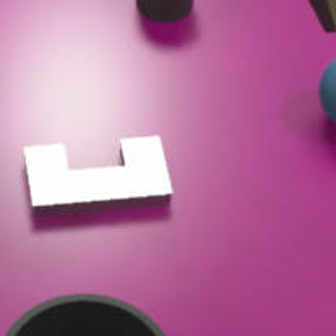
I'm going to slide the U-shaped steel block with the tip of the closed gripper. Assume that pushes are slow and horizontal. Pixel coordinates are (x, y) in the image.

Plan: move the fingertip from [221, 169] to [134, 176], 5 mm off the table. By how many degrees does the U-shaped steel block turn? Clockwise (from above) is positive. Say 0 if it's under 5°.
0
